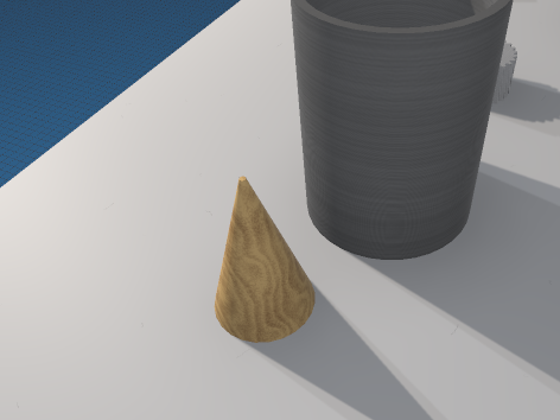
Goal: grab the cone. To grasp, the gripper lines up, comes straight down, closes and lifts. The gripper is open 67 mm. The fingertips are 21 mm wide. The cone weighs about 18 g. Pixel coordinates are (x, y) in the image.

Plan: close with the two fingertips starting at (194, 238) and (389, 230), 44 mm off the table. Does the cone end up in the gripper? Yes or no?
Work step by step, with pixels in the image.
Way in: clear.
The fingers overlap it by 21 mm from their tips.
Width at the pads: 14 mm
Once gripped, the pads press on it about 15° from head-on.
Weight: about 18 g
Center of mass: (259, 272), 1 mm horizontally from the middle of where it's gripped
The pads can hold that.
Answer: Yes
